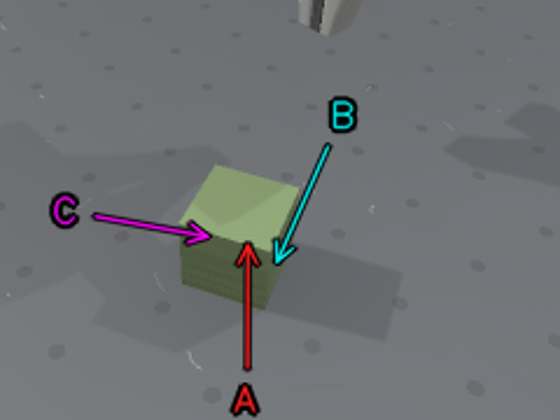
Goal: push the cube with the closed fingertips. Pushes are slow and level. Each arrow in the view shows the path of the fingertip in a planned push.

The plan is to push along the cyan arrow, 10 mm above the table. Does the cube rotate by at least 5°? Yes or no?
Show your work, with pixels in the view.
The push goes from (328, 146) to (277, 261).
In the view, it goes mostly down.
The center of mass is at (239, 236). Projected to the push's height, it's at (239, 243).
The push's line passes right of the center of mass.
Pushing down, right of the center of mass, turns it clockwise.
Answer: Yes
